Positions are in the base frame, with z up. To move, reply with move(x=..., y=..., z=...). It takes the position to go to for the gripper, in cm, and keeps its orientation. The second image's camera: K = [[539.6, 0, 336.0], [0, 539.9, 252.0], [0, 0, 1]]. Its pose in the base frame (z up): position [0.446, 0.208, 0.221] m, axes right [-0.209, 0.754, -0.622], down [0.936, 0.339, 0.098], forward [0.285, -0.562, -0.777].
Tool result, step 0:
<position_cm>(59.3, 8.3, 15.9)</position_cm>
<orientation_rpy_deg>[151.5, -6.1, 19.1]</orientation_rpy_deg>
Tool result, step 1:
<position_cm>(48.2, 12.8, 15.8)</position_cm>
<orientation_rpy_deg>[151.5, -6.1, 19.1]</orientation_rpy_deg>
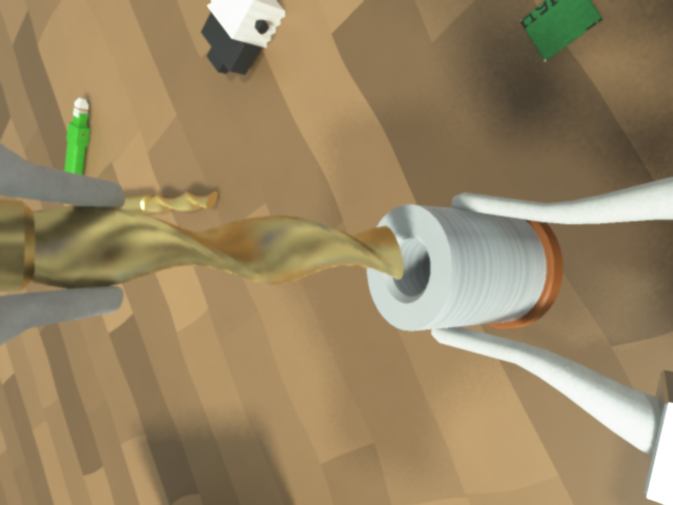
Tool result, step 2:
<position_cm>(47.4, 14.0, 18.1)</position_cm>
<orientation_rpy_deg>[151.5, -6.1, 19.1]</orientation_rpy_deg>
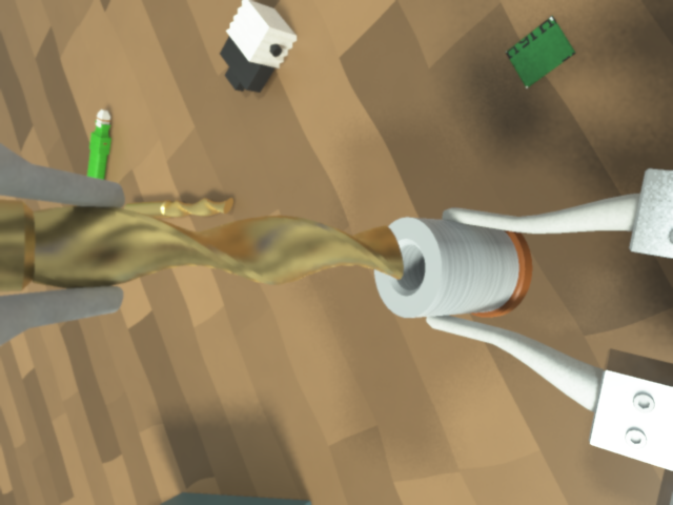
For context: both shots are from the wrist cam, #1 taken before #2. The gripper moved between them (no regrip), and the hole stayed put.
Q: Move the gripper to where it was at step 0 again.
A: move(x=59.3, y=8.3, z=15.9)
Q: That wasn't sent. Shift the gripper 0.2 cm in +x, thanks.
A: move(x=47.6, y=14.0, z=18.1)
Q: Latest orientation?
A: [151.5, -6.1, 19.1]
